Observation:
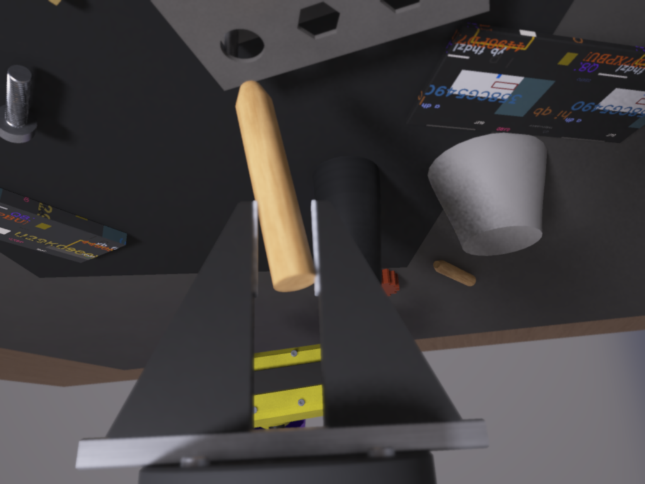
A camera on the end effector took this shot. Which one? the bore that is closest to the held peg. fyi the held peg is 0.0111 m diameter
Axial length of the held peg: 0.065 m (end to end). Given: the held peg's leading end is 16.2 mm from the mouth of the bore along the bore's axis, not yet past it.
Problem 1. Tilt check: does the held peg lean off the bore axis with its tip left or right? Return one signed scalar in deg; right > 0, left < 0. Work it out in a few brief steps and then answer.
Tip at (250, 88)
50 mm back along its center line: (283, 229)
If it were straight, that would be at (248, 237)
The difference has a component of 34.1 px right
At about 3.78 px/mm, that's 34.1 / 3.78 = 9.0 mm
Its back end leans asin(9.0 / 50) = 10° that way, so its tip points left
Final answer: -10
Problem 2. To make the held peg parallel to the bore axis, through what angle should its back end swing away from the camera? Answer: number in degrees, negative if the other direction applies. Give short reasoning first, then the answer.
If it were straight, the held peg would be seen about 49° from end-on
It's seen about 46° from end-on
Its back end leans 49 - 46 = 3° closer to the camera, so its tip points farther from the camera
Final answer: +3
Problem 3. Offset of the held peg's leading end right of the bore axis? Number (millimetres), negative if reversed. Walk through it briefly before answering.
Tip at (250, 88), bore at (242, 46)
Gap along the axis ≈ 16.2 mm
Pushed straight in, it lands at (251, 48)
Its miss has a component of 8.6 px right
Scale that way ≈ 3.17 px/mm
Offset = 8.6 / 3.17 = 2.7 mm
Final answer: +2.7
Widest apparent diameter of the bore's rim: 45 px
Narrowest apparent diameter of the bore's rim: 33 px
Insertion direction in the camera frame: [-0.05, -0.92, 0.39]
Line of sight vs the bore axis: 45 degrees
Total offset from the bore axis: 2.8 mm
